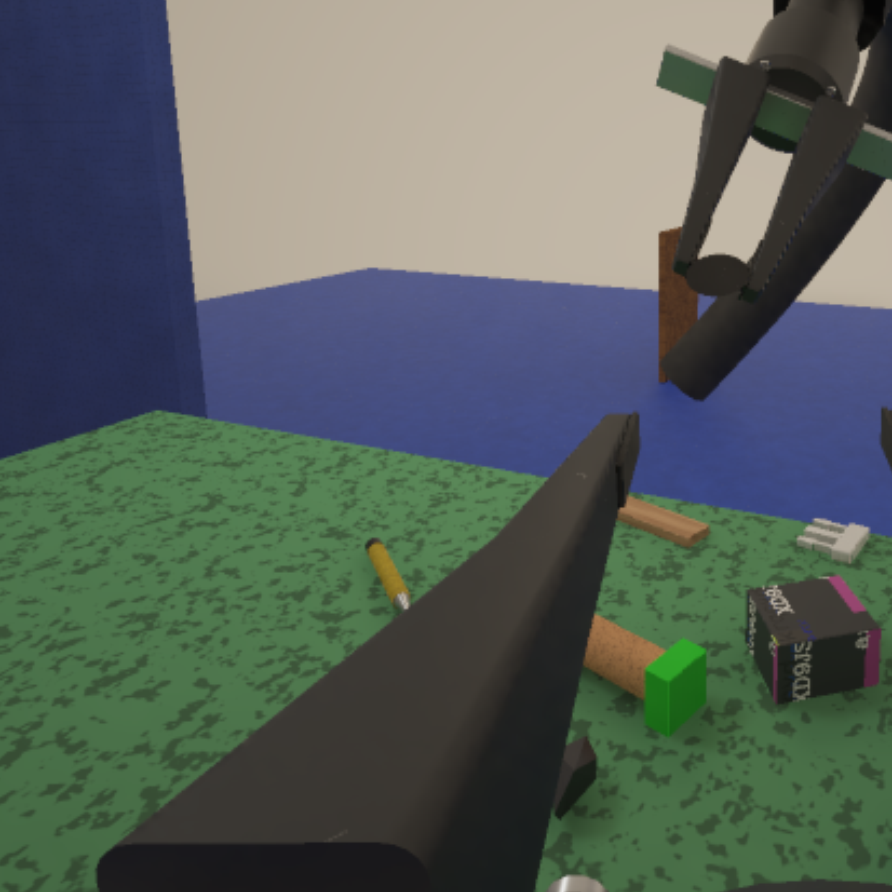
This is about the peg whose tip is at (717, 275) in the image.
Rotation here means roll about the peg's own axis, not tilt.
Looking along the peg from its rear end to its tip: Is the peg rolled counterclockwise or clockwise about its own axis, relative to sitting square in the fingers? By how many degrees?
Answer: Clockwise, 27°
